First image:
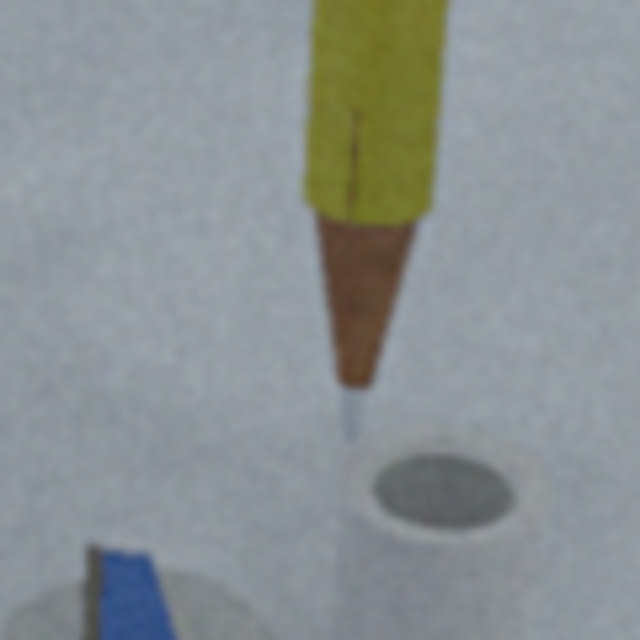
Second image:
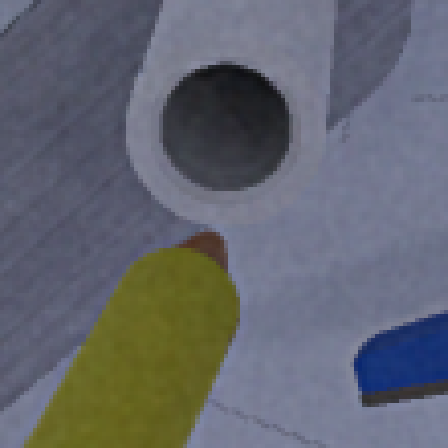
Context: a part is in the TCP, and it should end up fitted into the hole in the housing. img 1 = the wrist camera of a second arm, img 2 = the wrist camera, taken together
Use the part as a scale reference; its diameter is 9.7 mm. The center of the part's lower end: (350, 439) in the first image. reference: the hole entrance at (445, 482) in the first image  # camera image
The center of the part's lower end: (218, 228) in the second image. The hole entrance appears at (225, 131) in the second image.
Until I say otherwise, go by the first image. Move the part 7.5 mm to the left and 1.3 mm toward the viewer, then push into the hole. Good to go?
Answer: Not yet. That move goes the wrong way. Tilt the part's tail end 6 degrees toward the viewer, pivoting on its leading end. Move the part 7.5 mm to the right and 1.3 mm toward the viewer. Then guide it straight in.
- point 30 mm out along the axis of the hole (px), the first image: (475, 123)
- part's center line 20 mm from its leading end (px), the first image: (368, 195)
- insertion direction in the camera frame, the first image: [0.02, 0.83, 0.56]
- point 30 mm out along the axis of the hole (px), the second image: (200, 247)
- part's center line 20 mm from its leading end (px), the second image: (177, 309)
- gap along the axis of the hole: 2.4 mm
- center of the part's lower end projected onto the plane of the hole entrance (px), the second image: (220, 219)
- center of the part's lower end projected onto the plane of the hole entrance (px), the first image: (348, 465)
